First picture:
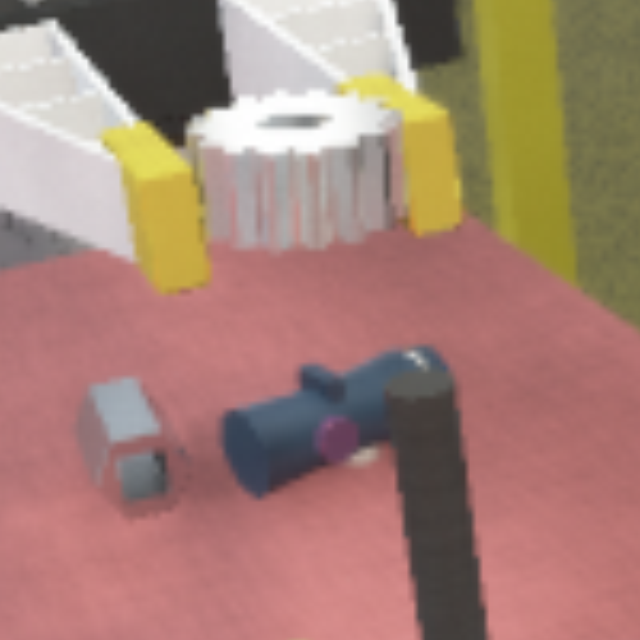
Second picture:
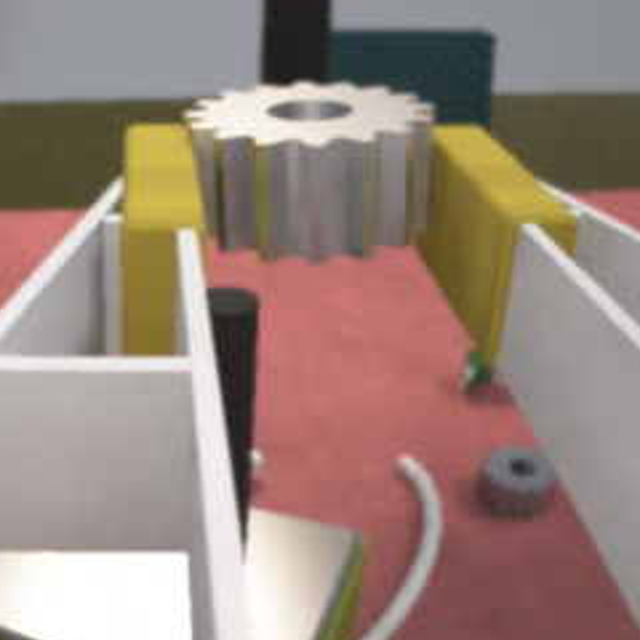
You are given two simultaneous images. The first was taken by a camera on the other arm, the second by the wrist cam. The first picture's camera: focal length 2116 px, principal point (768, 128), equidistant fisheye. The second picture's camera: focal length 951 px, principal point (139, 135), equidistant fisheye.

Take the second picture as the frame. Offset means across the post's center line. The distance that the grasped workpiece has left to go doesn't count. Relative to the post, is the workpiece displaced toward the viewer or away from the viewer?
Toward the viewer

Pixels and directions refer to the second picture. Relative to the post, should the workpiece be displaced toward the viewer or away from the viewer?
Away from the viewer

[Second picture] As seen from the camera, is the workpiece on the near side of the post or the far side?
near

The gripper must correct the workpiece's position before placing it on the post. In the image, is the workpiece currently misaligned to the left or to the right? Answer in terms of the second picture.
To the right

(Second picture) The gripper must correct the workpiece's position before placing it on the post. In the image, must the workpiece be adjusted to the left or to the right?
To the left

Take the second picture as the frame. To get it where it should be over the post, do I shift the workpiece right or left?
left

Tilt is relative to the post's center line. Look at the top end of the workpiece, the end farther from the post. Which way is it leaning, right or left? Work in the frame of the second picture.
Left

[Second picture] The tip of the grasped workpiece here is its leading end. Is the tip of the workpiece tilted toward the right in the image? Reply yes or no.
yes
